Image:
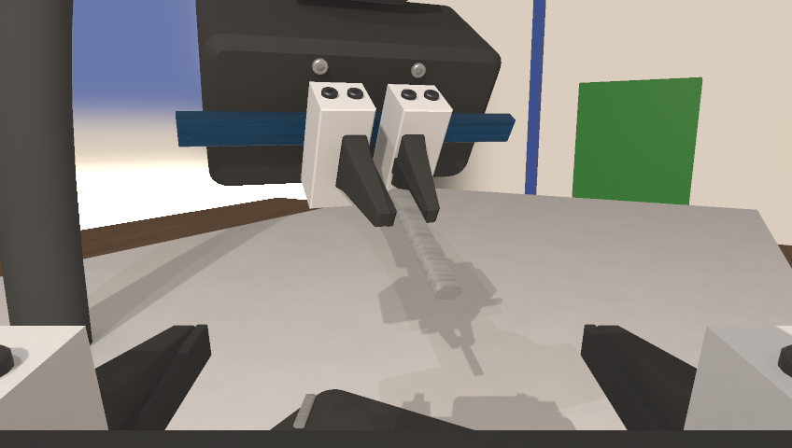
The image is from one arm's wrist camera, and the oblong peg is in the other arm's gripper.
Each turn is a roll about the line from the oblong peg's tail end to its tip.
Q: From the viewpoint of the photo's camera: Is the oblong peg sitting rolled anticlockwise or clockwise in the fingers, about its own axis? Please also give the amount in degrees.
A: 12 degrees clockwise

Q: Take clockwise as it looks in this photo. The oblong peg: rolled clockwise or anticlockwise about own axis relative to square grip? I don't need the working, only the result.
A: clockwise

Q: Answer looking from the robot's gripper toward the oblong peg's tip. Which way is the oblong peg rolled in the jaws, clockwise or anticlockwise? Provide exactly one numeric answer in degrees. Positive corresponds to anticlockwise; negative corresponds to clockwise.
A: 12
